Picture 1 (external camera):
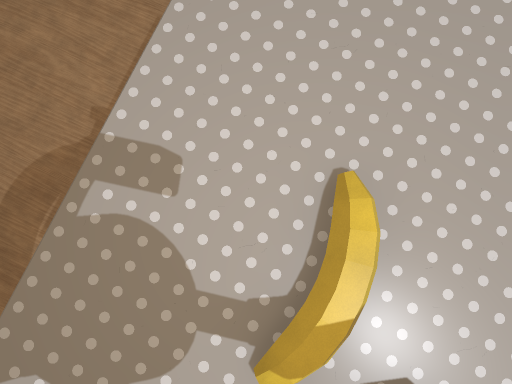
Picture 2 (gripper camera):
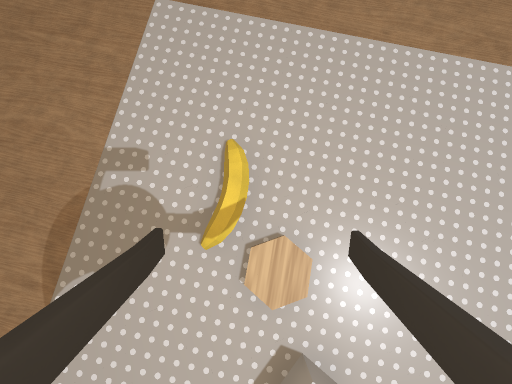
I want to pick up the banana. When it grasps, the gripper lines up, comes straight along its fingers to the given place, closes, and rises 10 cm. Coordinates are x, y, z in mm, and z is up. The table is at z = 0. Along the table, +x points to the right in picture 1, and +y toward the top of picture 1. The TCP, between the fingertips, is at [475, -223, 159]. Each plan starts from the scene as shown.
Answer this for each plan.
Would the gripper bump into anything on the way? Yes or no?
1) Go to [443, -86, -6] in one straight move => Yes
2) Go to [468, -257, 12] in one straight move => Yes
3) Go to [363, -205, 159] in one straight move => No
